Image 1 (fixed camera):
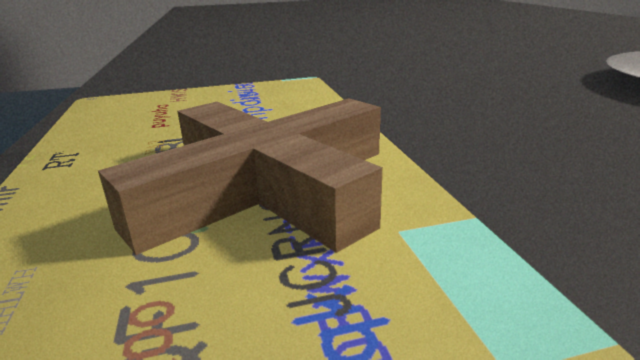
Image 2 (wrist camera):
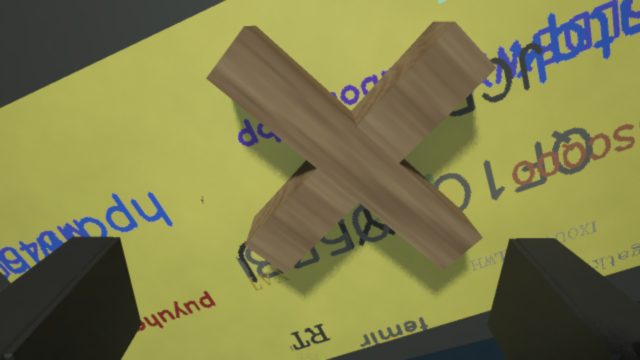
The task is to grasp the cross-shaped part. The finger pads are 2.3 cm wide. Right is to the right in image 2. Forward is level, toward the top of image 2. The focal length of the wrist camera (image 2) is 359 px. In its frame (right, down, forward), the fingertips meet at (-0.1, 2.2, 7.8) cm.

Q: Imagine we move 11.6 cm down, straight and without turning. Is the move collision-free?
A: No.

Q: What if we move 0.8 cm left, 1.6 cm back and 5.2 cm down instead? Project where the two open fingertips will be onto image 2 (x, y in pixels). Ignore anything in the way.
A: (187, 224) and (403, 225)

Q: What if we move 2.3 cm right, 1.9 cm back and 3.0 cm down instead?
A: (263, 267) and (514, 268)

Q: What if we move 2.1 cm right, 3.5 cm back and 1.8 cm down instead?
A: (255, 337) and (517, 337)

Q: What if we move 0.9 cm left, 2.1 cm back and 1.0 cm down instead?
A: (131, 319) and (430, 320)

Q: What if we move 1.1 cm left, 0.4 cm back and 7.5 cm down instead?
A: (193, 170) and (384, 171)
